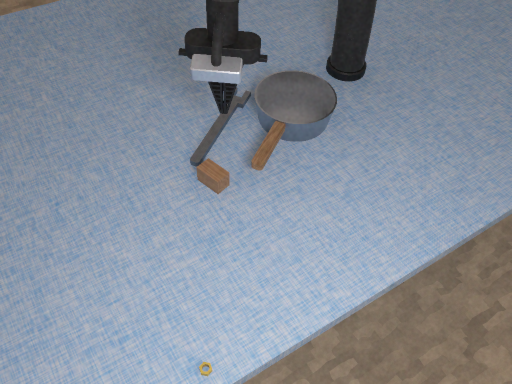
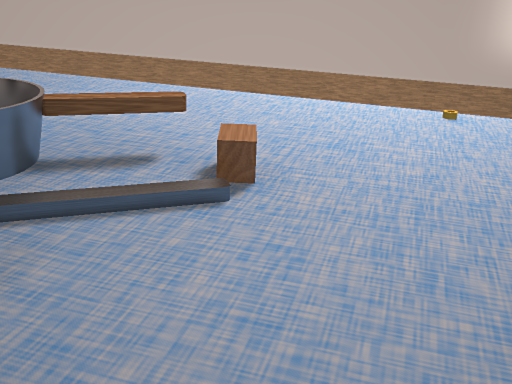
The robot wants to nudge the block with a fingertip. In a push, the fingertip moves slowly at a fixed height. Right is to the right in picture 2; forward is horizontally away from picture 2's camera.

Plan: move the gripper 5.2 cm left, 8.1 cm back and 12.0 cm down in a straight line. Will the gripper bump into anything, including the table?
No.
